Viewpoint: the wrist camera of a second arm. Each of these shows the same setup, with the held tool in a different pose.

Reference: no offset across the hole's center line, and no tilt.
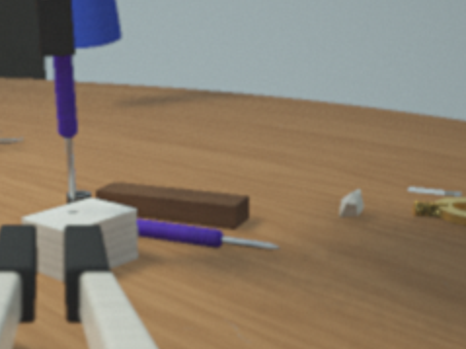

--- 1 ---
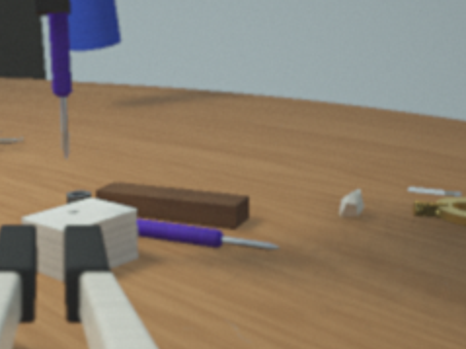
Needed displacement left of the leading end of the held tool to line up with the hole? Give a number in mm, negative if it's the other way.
-1.5
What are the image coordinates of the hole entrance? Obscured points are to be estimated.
(73, 211)

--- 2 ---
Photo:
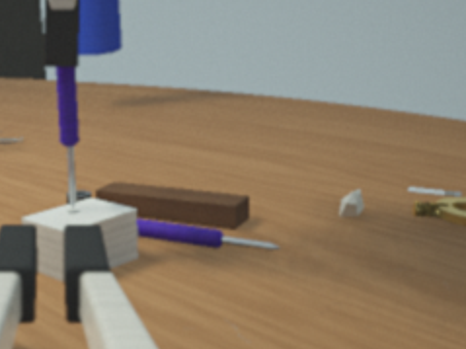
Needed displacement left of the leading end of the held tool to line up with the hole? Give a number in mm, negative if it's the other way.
-0.1
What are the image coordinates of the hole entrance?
(73, 211)

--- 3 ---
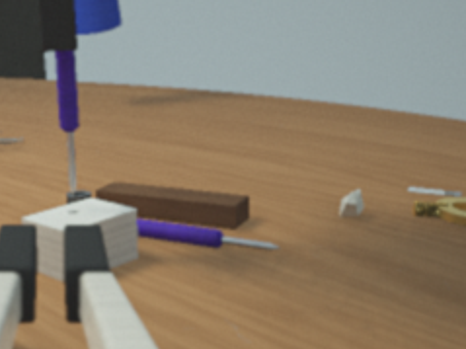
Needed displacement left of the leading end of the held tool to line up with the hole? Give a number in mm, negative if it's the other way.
+0.3
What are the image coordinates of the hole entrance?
(73, 211)
